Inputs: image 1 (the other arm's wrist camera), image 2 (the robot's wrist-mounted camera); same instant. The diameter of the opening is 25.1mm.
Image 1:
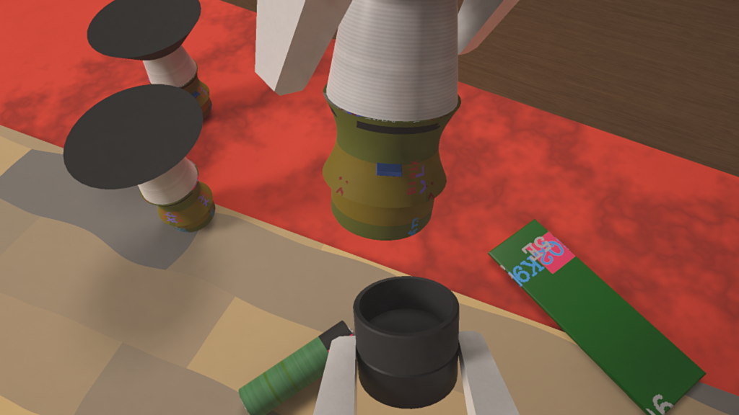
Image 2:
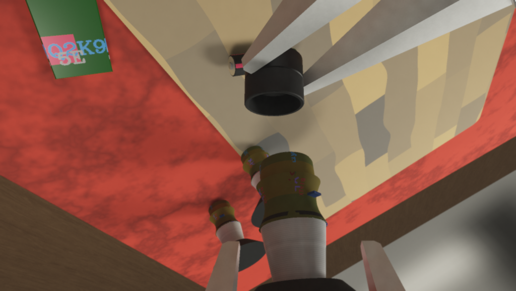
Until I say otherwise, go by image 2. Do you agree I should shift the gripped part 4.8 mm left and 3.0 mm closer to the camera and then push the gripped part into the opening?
No. Tilt the gripped part's rear end 5 degrees left and 13 degrees farther from the camera, pivoting on its tip. Then make that move, and slide it straight in.
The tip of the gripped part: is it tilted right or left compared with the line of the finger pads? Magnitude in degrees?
4 degrees left
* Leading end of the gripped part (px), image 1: (381, 210)
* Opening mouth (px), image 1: (405, 303)
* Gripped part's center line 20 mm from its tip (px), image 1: (388, 135)
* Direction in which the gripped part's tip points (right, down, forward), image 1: [-0.06, 0.82, 0.57]
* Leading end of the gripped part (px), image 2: (285, 164)
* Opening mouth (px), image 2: (274, 104)
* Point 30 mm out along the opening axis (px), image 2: (275, 166)
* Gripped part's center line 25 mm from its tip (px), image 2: (291, 217)
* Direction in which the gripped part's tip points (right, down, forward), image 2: [-0.06, -0.86, 0.50]
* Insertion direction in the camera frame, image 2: [0.00, -0.95, 0.30]
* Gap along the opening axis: 28.3 mm
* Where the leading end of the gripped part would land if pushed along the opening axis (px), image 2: (284, 107)
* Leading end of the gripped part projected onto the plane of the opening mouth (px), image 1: (385, 307)
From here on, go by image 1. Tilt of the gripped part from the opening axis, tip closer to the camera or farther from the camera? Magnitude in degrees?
11 degrees farther
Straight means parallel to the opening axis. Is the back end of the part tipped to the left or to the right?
right
